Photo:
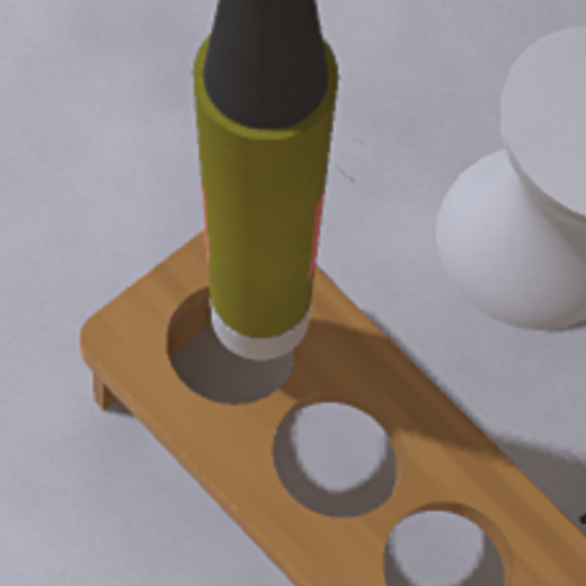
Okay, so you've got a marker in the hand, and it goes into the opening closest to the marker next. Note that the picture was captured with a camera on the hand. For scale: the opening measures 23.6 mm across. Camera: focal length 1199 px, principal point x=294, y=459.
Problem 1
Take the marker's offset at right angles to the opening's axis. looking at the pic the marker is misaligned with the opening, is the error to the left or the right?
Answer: to the right
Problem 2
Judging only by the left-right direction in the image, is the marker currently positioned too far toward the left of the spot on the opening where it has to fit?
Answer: No
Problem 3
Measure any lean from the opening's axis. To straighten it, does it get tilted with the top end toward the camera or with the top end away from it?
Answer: Top away
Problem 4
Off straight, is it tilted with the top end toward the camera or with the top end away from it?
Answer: Top toward
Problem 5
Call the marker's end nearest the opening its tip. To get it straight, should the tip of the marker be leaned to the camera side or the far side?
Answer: Lean it 4° to the camera side.
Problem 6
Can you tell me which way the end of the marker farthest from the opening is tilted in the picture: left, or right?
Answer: Left
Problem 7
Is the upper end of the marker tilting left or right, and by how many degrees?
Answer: Left, 5 degrees
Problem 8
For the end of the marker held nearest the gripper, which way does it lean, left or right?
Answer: left
